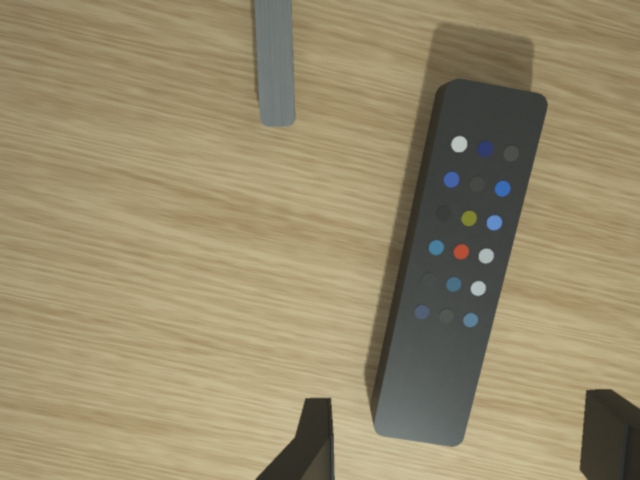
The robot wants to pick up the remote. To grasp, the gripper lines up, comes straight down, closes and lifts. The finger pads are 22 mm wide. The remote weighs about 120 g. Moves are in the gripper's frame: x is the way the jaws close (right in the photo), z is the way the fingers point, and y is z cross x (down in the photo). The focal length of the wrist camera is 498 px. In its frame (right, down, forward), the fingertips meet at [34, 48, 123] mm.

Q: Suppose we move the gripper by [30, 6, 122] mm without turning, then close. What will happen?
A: It's held firmly, and lifts cleanly.

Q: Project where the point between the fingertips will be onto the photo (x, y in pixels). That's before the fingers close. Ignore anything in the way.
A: [447, 300]

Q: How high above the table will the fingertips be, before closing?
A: 12 mm
